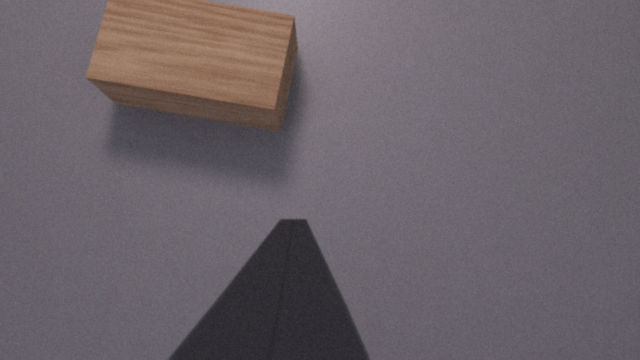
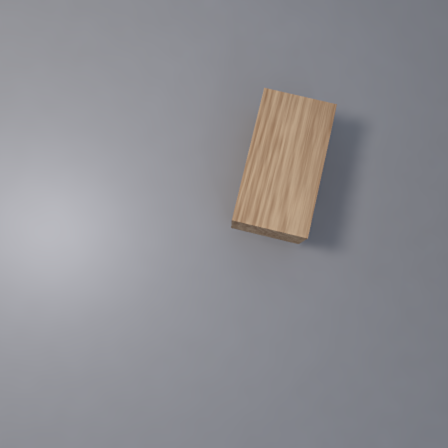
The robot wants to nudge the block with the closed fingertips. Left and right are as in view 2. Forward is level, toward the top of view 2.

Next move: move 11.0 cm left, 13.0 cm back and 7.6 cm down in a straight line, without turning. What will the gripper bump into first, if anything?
Nothing
